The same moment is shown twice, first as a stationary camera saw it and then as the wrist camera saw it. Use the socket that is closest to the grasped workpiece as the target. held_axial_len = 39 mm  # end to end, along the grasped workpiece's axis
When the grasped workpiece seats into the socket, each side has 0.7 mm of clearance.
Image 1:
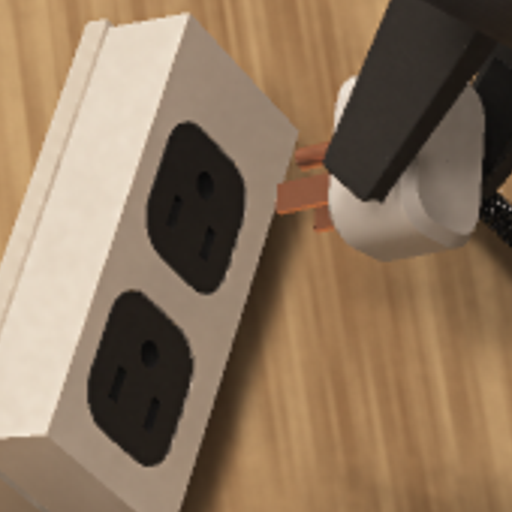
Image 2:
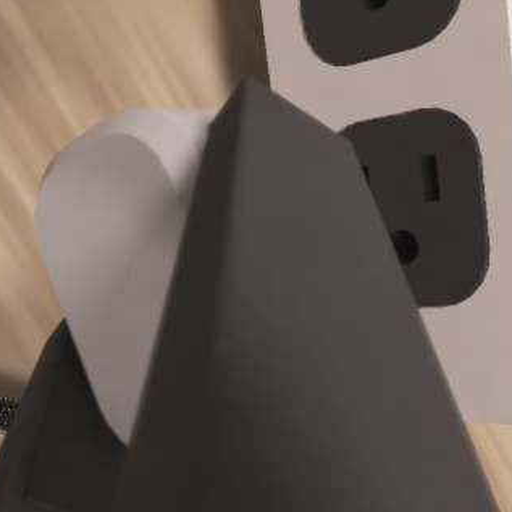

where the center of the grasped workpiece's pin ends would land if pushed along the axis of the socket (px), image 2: (398, 229)
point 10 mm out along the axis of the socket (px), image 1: (235, 203)
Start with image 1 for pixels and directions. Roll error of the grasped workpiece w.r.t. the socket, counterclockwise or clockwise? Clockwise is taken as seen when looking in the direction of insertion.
counterclockwise
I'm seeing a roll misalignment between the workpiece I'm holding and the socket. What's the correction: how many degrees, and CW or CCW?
15° CW
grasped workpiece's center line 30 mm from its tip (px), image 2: (187, 284)
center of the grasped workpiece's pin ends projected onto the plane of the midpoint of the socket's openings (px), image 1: (202, 198)
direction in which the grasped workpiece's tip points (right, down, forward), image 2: [0.55, -0.21, 0.81]
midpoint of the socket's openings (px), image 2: (398, 213)
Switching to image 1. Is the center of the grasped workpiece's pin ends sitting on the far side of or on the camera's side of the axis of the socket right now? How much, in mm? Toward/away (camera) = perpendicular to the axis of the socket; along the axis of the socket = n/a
far side, 2.0 mm
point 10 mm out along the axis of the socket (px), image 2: (369, 218)
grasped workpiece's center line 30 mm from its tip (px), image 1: (414, 159)
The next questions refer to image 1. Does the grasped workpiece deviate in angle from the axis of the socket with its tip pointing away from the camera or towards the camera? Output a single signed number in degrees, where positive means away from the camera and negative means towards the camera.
+2
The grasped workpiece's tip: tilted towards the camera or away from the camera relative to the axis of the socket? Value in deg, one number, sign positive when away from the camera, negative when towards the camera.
+2
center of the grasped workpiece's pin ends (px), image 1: (298, 185)
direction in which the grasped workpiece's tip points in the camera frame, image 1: [-0.72, 0.10, 0.69]
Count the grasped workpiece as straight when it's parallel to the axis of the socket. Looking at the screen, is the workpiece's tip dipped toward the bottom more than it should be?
Yes
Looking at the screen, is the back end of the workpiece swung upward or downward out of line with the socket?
upward
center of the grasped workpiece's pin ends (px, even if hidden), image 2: (316, 247)
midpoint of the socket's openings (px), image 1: (197, 208)
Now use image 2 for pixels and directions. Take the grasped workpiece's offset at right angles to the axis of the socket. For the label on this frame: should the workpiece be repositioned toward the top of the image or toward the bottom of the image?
Top
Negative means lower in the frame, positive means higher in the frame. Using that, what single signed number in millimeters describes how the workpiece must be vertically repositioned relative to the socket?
+2.7 mm
